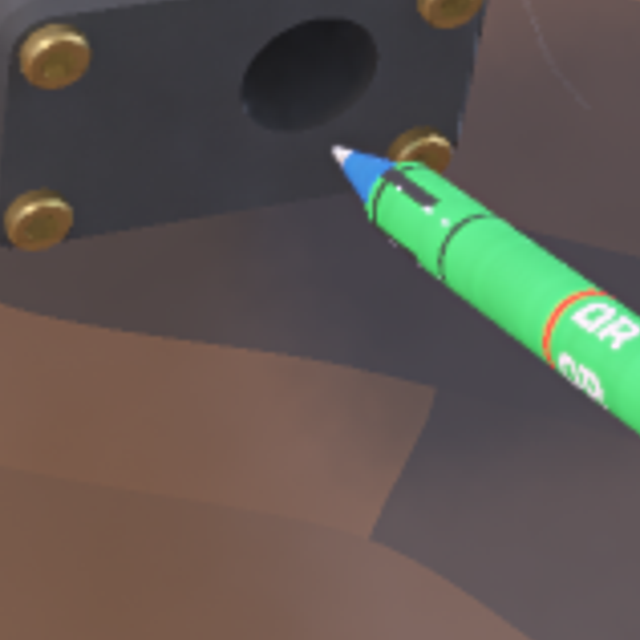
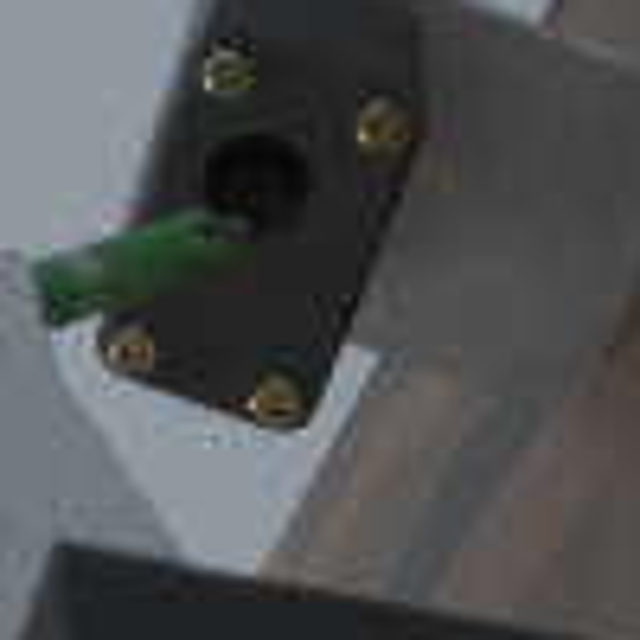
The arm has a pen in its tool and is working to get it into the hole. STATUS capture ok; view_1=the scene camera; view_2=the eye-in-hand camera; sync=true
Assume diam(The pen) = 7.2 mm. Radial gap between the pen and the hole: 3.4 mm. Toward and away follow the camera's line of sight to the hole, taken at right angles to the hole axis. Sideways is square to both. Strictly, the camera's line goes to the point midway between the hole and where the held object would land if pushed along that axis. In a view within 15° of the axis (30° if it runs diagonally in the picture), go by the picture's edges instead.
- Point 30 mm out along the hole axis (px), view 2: (236, 269)
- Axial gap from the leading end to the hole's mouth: 11 mm
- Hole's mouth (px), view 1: (309, 75)
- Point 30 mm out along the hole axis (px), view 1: (439, 293)
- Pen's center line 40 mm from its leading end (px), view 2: (97, 277)
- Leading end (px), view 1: (337, 151)

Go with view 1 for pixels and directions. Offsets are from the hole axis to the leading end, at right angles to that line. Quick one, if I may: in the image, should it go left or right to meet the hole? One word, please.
right

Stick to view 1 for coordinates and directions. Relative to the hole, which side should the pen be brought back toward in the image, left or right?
Right
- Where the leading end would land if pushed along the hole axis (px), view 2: (253, 198)

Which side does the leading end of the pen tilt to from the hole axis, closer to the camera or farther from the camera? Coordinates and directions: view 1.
Farther
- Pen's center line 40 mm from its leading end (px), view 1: (567, 321)
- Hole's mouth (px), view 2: (256, 187)
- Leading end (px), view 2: (247, 225)

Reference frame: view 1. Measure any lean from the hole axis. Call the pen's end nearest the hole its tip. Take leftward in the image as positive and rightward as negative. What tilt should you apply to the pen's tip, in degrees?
-13°
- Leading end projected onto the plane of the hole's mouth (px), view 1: (294, 79)

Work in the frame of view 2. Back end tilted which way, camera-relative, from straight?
Toward the camera.
